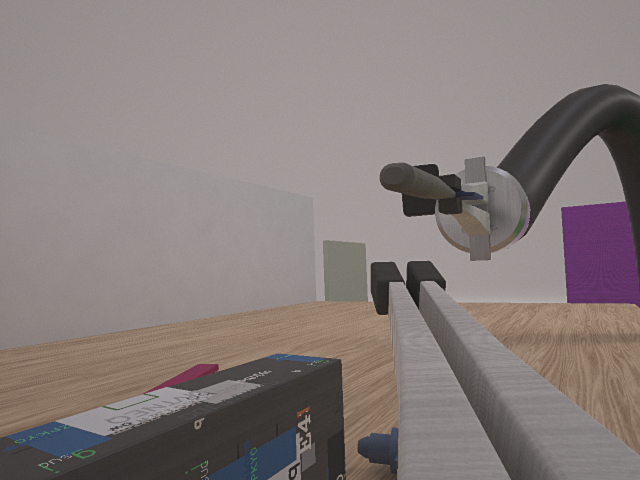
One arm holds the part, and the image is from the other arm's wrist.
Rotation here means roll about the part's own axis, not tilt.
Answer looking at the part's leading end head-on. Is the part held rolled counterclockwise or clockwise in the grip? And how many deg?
Clockwise, 4 degrees

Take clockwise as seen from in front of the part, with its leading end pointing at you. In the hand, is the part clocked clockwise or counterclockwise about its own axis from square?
Clockwise

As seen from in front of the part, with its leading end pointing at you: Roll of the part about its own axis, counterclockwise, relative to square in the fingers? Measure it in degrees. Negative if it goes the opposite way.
-4
